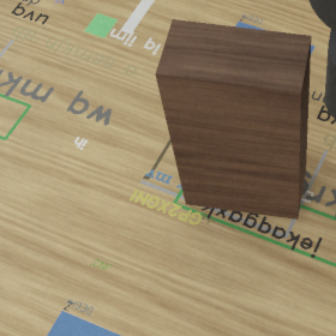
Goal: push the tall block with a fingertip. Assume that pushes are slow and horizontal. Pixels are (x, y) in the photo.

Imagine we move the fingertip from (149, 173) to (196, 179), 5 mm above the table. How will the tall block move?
It slides along with almost no turn.
